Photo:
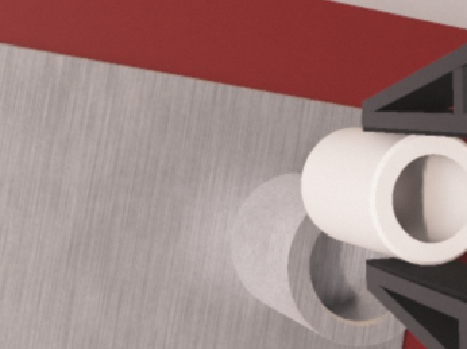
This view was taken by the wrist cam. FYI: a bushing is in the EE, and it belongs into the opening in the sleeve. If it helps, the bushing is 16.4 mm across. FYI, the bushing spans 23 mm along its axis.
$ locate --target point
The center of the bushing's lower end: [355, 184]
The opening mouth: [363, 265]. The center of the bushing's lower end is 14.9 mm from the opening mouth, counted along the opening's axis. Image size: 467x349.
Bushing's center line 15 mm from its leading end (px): [401, 192]
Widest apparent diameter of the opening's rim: 113 px
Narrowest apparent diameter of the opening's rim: 103 px
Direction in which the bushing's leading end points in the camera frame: [-0.28, 0.00, 0.96]
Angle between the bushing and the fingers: 1 degree
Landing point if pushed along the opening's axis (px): [317, 177]
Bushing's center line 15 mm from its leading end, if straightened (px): [401, 192]

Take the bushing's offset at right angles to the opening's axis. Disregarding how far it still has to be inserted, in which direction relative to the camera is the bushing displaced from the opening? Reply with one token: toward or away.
toward

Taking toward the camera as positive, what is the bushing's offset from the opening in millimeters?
11 mm

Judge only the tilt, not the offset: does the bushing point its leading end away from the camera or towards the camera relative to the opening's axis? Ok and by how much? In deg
0 degrees
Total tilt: 0 degrees
